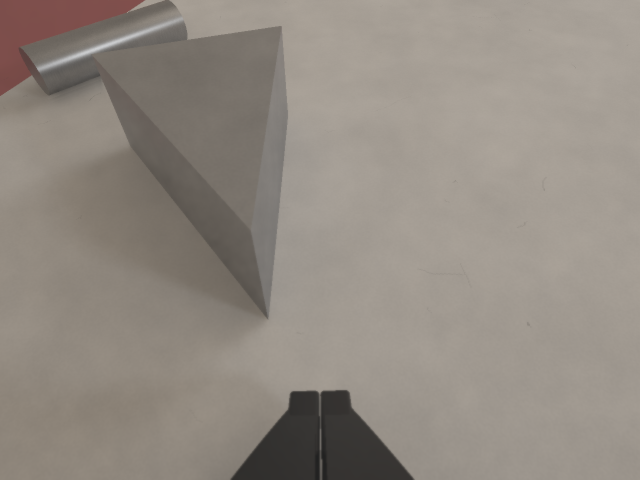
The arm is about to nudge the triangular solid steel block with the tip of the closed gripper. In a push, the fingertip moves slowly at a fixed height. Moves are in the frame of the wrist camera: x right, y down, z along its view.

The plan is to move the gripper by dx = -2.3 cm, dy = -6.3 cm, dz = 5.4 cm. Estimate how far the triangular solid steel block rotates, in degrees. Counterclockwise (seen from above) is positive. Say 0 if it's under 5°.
-15

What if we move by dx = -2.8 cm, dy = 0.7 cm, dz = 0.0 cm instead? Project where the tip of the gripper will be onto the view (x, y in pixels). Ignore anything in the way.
[207, 440]
